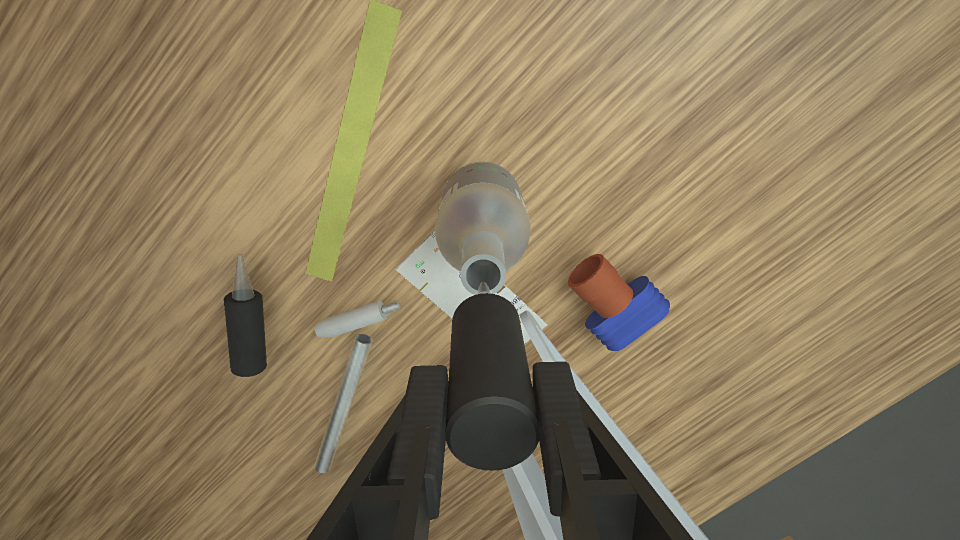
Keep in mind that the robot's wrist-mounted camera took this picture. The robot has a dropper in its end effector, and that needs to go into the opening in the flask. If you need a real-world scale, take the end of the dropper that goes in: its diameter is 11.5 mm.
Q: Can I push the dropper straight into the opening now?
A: Yes. It's lined up and straight, so guide it straight in.

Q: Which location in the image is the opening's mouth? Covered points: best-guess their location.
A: (483, 275)

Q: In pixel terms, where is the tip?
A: (483, 285)

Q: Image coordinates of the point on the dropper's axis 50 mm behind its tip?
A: (489, 373)

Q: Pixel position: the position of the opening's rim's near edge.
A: (483, 259)

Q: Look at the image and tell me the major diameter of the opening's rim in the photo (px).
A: 35 px

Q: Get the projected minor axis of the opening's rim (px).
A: 32 px

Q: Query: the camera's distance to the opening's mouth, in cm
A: 17.7 cm

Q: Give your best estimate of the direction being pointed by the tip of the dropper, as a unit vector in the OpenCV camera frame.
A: [-0.02, -0.41, 0.91]

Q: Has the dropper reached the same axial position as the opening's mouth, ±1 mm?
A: No

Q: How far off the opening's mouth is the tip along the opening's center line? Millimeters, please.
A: 8 mm

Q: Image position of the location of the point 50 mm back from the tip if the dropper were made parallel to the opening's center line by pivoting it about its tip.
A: (484, 368)

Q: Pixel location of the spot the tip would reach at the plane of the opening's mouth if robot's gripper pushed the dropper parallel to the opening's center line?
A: (483, 276)

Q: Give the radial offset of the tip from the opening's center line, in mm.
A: 0 mm
